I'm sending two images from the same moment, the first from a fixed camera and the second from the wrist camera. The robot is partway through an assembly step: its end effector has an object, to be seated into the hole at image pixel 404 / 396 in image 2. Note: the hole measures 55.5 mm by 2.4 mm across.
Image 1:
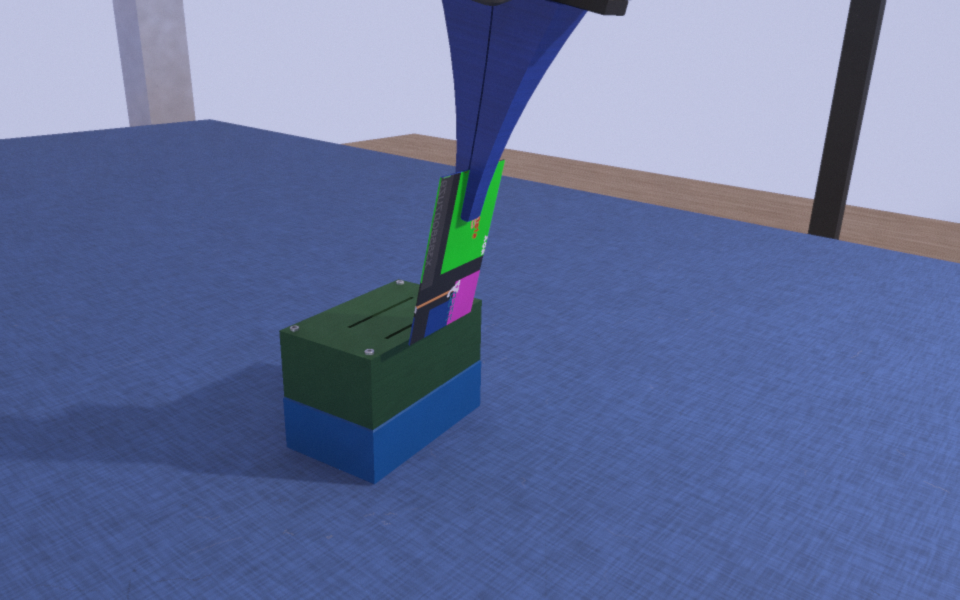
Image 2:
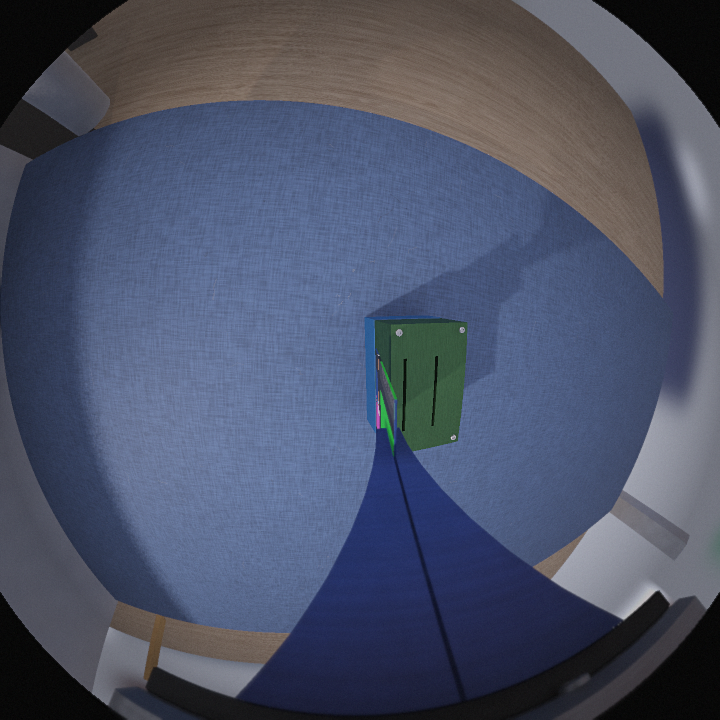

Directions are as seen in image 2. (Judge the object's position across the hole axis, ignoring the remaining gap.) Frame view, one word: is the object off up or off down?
up
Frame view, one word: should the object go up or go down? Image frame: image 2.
down
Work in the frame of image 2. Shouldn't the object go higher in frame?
No
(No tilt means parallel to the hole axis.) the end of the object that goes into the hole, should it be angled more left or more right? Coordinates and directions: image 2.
left
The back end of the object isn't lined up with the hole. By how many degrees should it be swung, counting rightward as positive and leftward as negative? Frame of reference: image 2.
+12.1°
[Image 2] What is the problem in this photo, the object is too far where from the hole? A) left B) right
A
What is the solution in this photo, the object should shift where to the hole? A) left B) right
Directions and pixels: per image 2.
B
